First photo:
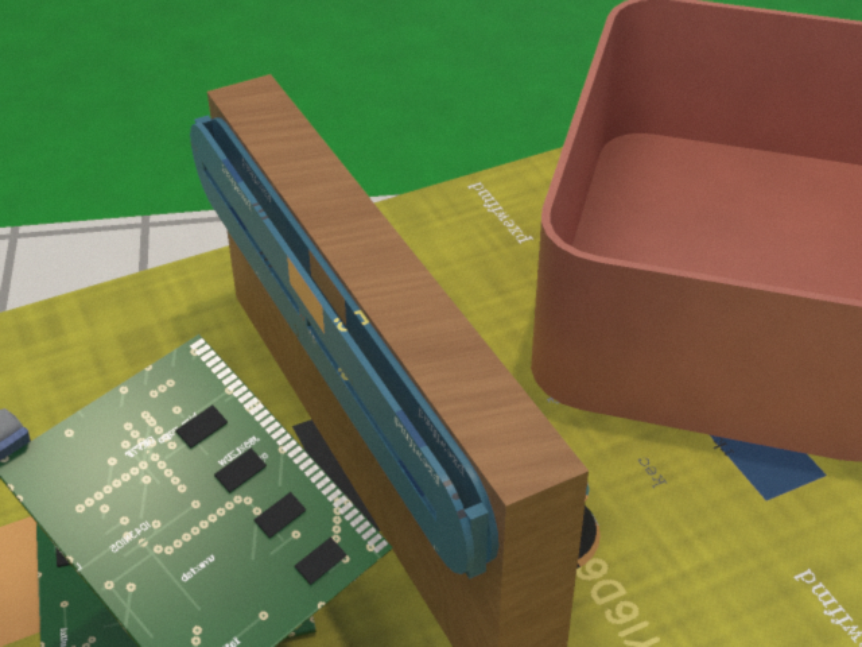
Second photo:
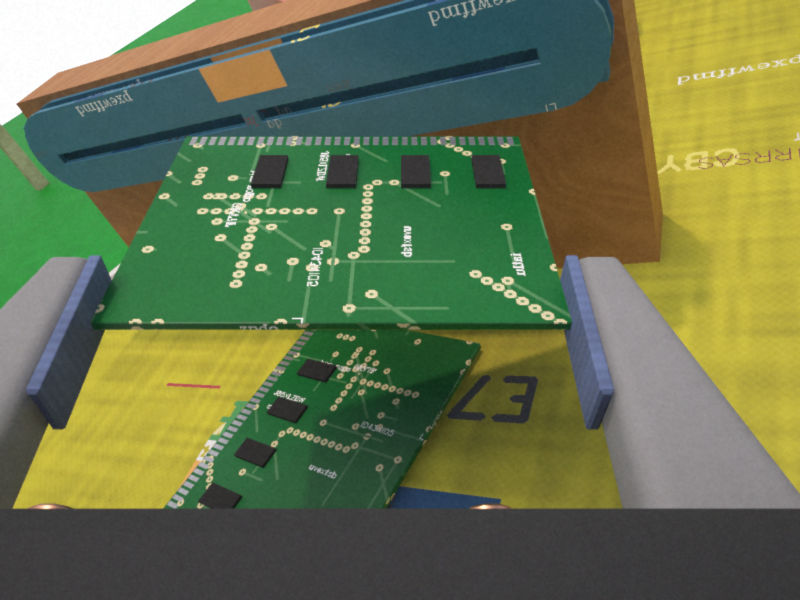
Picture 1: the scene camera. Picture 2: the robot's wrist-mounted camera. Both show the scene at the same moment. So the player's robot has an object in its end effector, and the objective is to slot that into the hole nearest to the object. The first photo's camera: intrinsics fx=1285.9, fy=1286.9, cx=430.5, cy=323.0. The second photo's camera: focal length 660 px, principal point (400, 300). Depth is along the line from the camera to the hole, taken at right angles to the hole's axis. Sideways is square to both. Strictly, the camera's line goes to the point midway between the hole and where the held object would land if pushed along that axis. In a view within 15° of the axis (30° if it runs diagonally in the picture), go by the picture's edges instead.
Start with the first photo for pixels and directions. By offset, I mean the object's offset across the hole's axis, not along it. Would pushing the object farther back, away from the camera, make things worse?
Yes
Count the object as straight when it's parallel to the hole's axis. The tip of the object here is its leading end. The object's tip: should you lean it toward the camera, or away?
toward
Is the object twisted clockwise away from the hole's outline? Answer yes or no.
Yes
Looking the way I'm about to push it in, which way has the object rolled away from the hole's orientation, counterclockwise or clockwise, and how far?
Clockwise, 21°.
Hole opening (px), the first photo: (366, 412)
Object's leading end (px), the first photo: (293, 439)
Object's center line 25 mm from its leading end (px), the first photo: (210, 499)
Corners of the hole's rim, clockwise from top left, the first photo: (306, 317), (435, 512), (436, 520), (307, 326)
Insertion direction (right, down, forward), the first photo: [0.89, -0.32, 0.34]
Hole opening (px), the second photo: (383, 89)
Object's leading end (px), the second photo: (352, 139)
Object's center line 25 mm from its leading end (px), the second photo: (345, 204)
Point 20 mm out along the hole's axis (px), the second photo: (353, 136)
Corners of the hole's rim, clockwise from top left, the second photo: (256, 111), (536, 48), (539, 62), (262, 121)
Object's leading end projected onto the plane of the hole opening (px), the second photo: (380, 95)
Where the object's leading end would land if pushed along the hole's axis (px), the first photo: (364, 412)
